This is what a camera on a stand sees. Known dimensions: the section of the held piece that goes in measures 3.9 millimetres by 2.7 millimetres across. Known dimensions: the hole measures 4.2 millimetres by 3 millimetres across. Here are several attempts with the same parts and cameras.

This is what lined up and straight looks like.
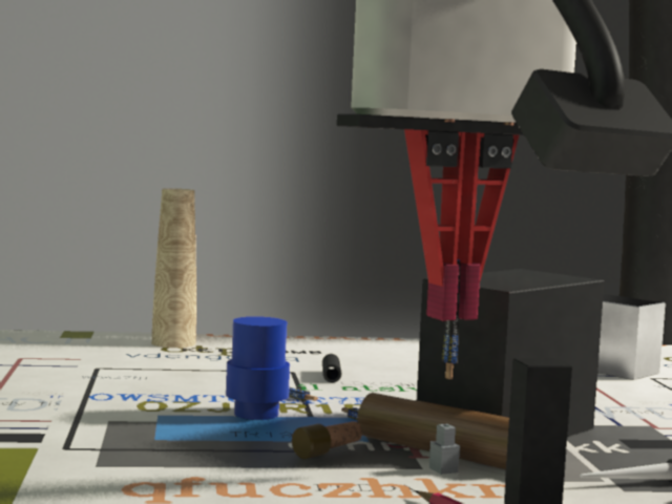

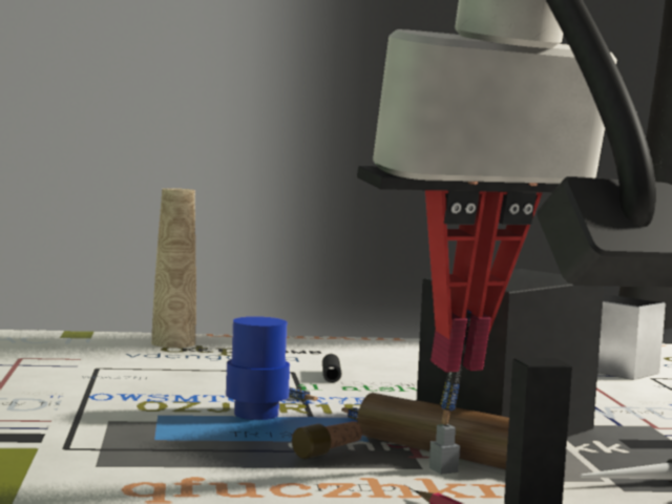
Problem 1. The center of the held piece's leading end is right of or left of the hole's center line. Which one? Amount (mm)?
left, 1 mm
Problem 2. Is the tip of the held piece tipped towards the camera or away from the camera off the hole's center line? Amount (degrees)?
away, 5°

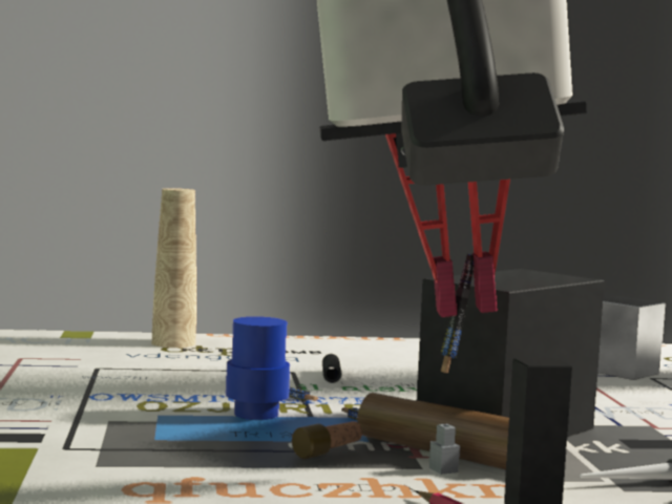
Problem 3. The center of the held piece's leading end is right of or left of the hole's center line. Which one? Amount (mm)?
left, 2 mm
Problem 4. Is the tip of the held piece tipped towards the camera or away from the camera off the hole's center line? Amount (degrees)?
towards, 6°

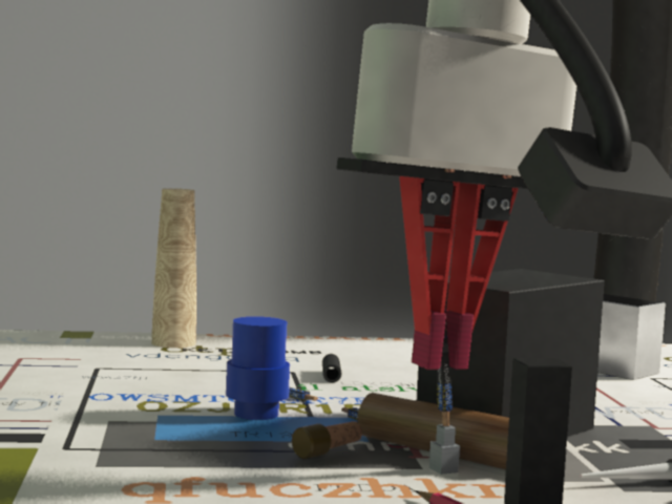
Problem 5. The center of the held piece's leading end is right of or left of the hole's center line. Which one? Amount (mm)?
0 mm
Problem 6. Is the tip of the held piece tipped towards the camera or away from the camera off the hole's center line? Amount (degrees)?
away, 4°

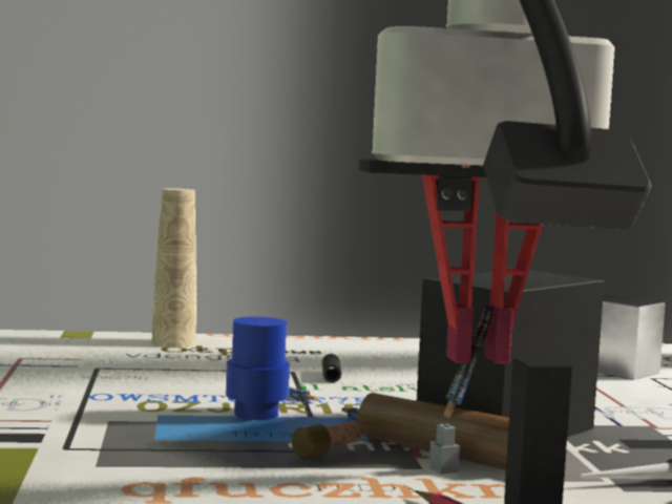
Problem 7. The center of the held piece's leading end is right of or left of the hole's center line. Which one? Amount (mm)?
0 mm
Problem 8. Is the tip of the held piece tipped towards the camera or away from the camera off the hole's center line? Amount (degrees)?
towards, 10°
